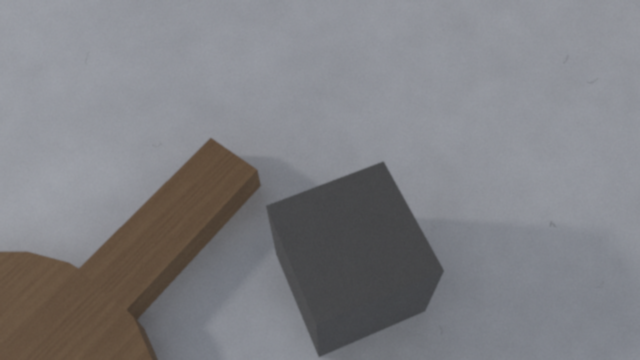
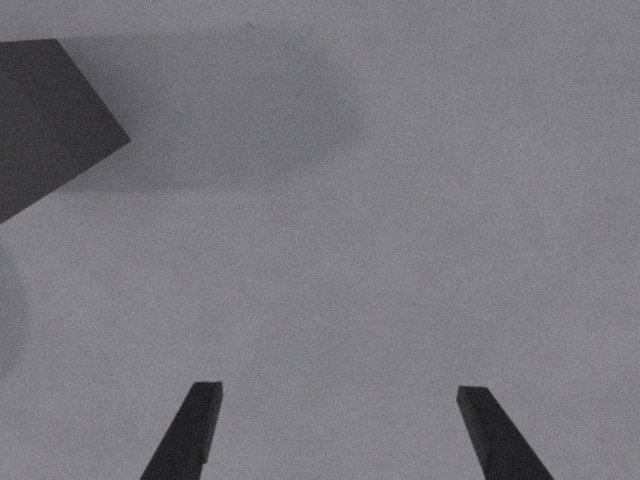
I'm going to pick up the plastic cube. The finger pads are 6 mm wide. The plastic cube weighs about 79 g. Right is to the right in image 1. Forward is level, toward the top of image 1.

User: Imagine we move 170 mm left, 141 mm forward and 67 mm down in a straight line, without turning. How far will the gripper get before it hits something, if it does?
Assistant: About 162 mm
